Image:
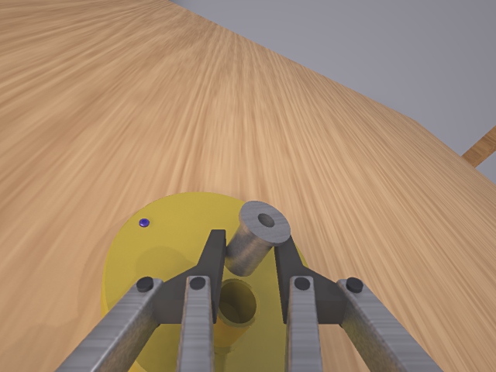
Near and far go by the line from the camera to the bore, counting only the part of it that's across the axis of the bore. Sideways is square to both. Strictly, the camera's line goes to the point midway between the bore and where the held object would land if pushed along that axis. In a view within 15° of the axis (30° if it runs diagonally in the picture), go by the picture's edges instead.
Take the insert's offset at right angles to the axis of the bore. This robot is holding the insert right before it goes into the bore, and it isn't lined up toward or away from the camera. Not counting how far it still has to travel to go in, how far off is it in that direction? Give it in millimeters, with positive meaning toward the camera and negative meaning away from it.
-13.9 mm
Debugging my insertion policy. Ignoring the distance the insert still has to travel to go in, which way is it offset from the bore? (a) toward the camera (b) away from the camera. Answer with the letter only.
b
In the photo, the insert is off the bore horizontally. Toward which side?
The left side
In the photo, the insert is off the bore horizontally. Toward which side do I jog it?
The right side
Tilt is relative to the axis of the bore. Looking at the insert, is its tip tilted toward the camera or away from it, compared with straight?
toward
